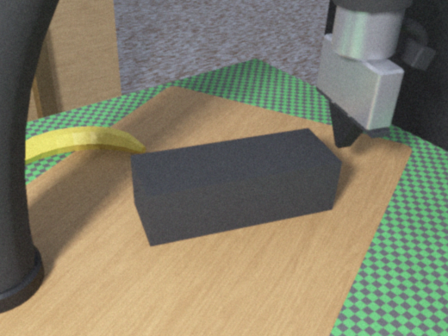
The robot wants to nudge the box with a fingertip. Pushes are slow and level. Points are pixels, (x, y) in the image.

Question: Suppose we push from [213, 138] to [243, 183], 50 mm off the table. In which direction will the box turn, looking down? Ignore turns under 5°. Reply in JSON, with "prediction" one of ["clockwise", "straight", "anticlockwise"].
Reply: {"prediction": "straight"}
